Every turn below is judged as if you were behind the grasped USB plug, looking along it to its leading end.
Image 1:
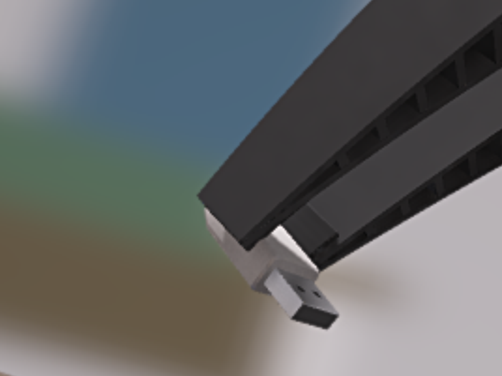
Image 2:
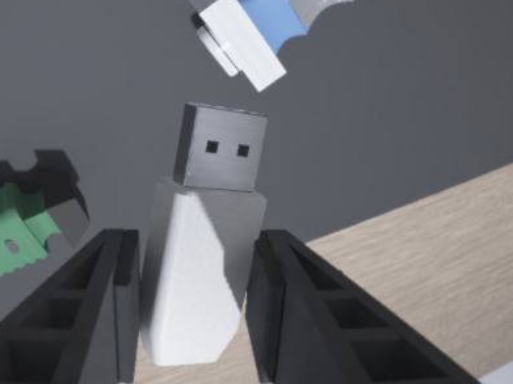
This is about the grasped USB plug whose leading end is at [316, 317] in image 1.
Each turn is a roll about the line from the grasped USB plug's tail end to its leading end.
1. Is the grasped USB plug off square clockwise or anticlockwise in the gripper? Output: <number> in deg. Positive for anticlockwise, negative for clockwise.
-24

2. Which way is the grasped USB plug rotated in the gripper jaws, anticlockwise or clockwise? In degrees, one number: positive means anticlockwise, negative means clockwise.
-24

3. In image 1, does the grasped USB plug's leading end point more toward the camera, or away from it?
Toward
